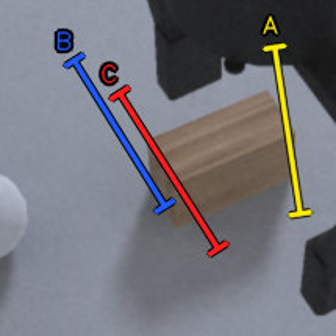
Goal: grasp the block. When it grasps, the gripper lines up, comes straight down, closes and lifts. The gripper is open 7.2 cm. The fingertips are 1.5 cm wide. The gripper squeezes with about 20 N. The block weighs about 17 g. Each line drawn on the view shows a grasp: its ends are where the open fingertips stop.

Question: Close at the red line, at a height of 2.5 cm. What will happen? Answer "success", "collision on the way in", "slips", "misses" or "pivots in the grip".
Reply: success
